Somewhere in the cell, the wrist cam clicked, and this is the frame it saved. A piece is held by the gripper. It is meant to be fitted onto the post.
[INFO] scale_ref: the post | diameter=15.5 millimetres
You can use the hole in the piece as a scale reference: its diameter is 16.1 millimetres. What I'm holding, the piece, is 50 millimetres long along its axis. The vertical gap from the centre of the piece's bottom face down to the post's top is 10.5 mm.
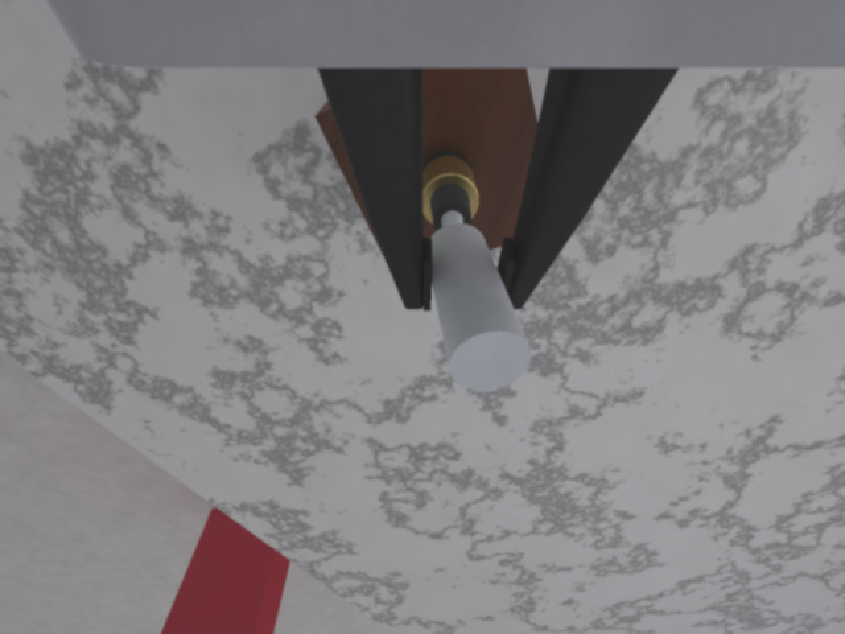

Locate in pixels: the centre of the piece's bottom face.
[455, 250]
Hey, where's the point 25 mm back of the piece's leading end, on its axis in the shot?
[470, 296]
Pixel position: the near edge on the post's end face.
[453, 228]
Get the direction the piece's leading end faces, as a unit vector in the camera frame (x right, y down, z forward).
[-0.10, -0.63, 0.77]
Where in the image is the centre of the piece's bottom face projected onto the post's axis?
[455, 249]
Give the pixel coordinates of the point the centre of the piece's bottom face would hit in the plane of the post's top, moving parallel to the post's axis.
[453, 235]
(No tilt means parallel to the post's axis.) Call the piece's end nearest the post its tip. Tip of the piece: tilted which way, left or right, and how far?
5° to the left
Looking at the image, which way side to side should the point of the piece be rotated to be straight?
Right
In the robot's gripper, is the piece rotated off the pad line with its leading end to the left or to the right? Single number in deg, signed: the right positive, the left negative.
-6
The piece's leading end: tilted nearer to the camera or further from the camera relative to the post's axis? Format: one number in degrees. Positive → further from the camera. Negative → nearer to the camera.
-4
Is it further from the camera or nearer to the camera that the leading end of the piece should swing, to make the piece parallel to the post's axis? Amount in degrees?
Further, 4°
